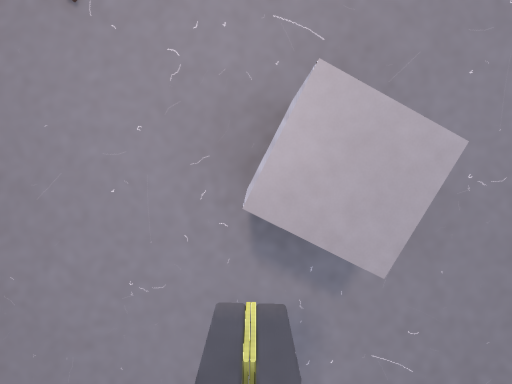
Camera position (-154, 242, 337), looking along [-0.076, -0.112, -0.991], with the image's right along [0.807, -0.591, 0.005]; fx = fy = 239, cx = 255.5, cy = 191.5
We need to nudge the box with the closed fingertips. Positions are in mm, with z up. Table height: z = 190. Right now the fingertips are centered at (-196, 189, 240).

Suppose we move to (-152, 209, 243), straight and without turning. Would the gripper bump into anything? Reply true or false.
true

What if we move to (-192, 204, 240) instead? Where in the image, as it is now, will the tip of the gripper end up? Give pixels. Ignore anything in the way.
(235, 284)

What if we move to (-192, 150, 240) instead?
(306, 374)

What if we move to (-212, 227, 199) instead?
(192, 237)
